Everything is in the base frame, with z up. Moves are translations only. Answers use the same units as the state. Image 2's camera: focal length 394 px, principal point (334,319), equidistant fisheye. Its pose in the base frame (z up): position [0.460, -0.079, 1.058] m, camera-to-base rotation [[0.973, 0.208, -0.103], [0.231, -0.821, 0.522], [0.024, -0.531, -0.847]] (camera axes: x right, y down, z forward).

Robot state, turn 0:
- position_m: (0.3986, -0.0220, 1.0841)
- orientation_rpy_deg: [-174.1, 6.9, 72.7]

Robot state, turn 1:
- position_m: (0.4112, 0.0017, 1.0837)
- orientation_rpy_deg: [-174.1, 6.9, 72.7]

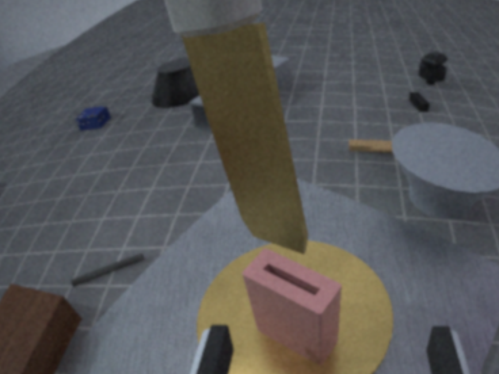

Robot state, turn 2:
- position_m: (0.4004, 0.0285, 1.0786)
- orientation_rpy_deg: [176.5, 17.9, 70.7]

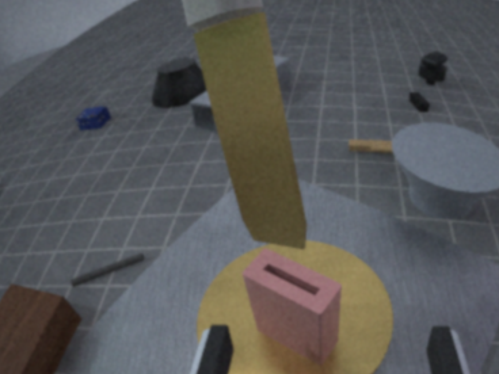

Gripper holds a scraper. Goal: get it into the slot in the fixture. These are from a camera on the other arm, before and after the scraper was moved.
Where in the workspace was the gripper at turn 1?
(0.4112, 0.0017, 1.0837)
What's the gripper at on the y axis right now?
0.0285 m
